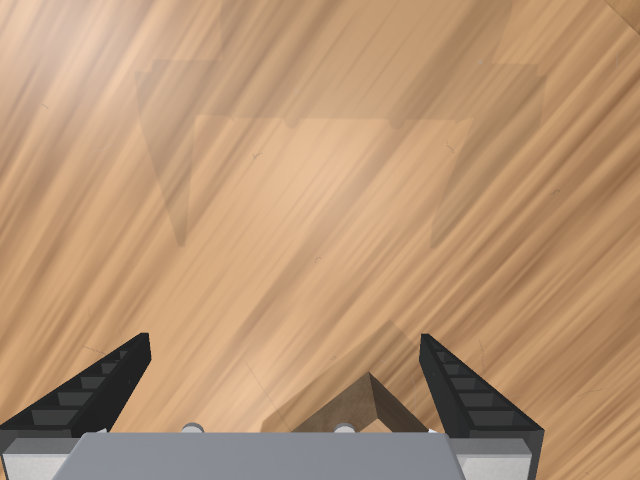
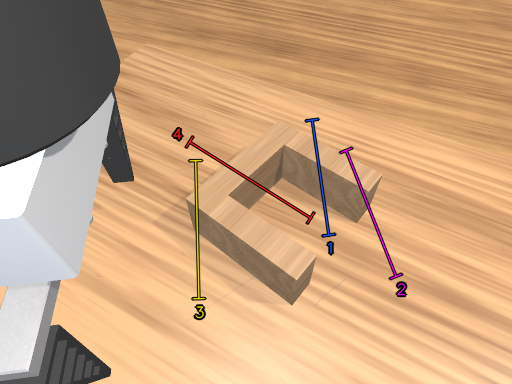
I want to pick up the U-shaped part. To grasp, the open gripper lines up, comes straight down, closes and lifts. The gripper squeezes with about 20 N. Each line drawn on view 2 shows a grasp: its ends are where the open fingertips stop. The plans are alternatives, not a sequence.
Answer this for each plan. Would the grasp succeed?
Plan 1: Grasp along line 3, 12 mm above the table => No
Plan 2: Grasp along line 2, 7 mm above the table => No
